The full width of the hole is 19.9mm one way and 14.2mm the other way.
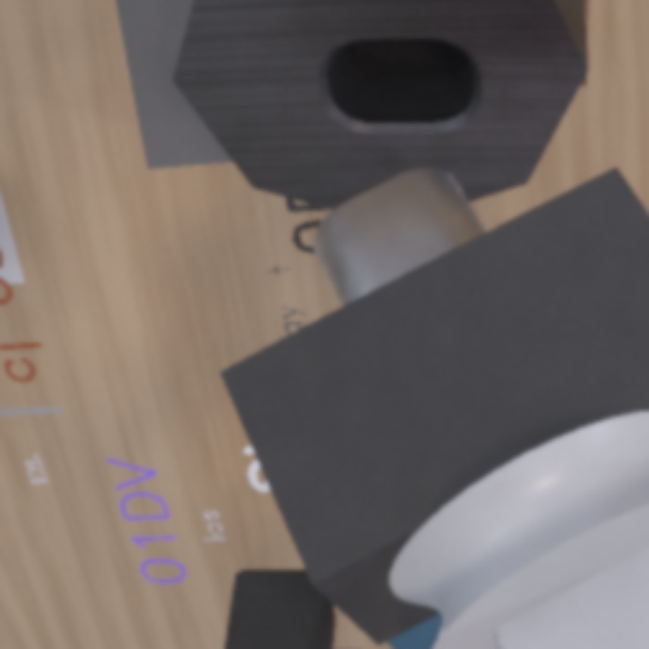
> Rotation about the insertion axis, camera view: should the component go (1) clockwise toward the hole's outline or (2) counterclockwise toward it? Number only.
1
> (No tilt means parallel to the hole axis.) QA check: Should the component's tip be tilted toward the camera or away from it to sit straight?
The tip should be tilted 5.8° away from the camera.
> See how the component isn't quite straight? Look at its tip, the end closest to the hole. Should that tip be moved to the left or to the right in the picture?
Right
